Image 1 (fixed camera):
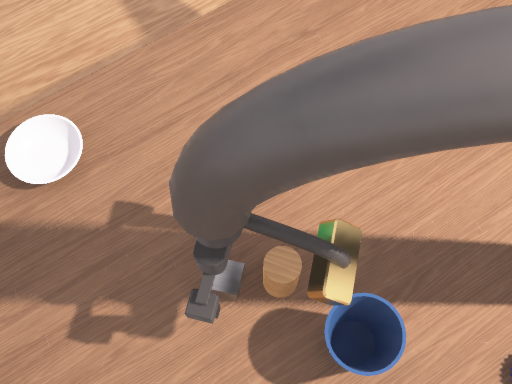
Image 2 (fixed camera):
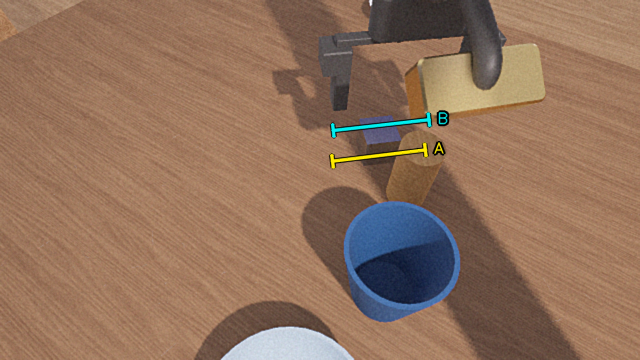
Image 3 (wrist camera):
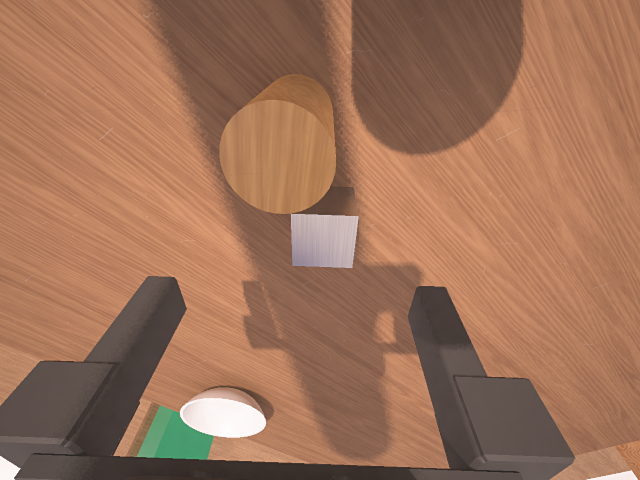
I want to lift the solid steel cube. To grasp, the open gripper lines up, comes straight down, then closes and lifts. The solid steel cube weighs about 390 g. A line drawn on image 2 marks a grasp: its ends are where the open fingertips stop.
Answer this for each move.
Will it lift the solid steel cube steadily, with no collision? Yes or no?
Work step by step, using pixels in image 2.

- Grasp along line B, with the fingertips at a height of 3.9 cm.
Open fingertips: (333, 130) and (428, 119)
Way in: clear.
Between the pads: nothing. They close 0.3 cm short of it.
Answer: No
